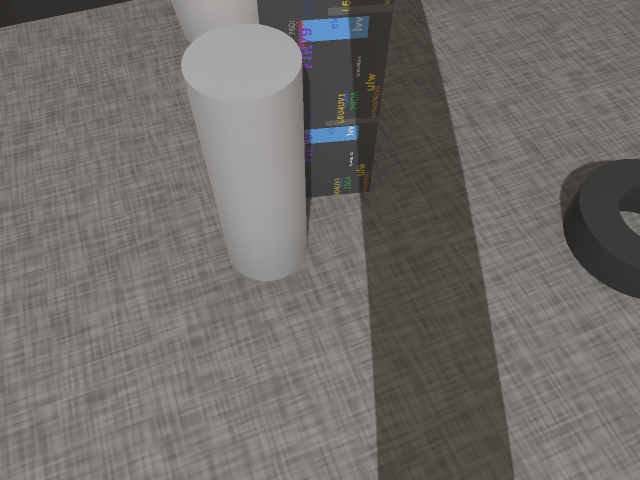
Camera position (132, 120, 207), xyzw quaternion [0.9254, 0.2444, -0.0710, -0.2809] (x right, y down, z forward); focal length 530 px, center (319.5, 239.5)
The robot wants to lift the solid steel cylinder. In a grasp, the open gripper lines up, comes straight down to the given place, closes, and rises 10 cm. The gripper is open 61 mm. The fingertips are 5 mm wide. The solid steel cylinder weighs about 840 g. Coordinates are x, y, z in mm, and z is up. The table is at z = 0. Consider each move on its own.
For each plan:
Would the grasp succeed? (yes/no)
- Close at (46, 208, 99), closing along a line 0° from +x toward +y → no
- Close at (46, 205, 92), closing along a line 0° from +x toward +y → no
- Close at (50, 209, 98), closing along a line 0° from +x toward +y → no
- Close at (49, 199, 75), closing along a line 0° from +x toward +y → no
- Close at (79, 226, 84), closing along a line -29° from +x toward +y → no
